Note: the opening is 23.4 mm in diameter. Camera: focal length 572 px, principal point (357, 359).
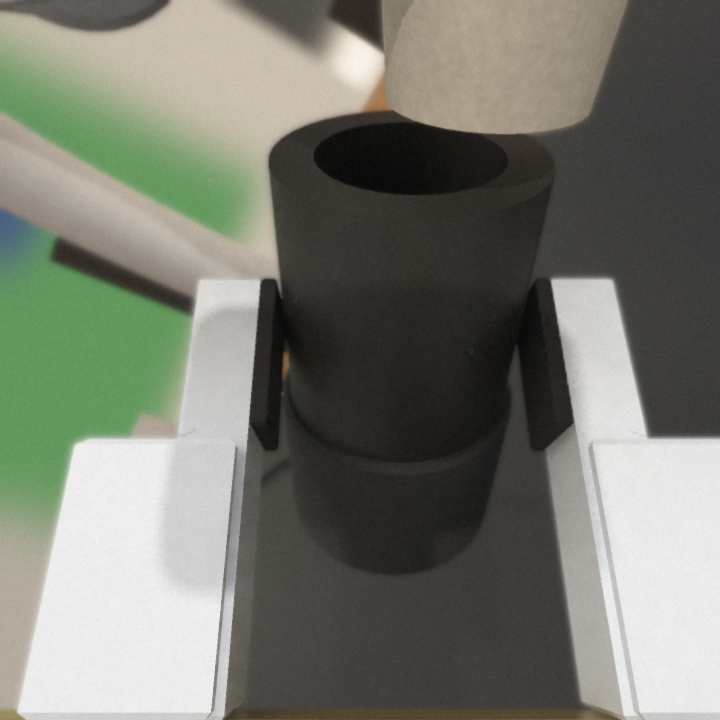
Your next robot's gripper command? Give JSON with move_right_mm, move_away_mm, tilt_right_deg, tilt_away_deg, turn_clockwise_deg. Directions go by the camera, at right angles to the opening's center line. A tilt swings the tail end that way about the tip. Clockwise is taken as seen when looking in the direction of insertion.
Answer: {"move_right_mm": -7.7, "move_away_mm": 7.7, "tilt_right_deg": 0, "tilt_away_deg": 0, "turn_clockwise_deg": 0}
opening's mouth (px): (409, 154)
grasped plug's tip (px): (486, 99)
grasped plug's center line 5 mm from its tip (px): (494, 43)
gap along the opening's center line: 9 mm
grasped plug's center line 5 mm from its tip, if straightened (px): (494, 43)
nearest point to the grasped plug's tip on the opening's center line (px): (414, 75)
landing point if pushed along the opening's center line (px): (474, 183)
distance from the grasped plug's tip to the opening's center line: 11 mm
